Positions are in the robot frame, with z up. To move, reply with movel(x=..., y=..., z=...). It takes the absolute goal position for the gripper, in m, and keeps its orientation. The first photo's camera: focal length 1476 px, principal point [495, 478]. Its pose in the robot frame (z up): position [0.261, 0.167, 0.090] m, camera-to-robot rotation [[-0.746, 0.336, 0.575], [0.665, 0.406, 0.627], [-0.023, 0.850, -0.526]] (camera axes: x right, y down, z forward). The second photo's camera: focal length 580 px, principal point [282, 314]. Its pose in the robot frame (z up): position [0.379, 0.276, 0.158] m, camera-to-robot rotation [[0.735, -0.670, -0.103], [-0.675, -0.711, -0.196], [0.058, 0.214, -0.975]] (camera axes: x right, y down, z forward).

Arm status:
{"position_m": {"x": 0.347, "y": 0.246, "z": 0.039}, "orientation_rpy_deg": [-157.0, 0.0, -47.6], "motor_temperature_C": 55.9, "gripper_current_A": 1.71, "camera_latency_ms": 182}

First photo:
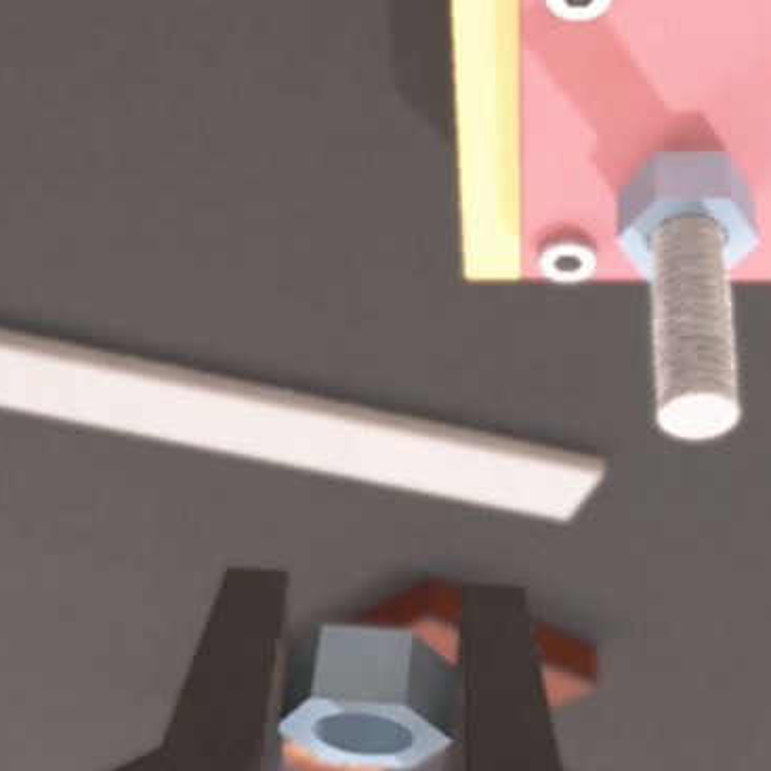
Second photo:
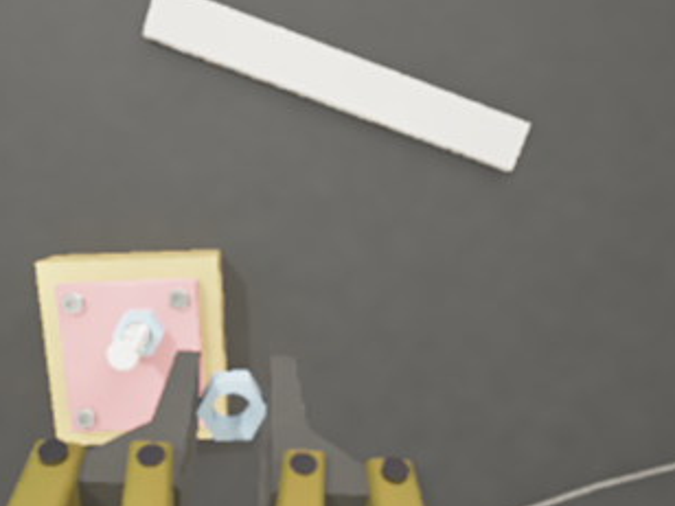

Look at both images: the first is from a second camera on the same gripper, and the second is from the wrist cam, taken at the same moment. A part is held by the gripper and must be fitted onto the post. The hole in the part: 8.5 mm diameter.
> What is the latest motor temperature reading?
55.9 C
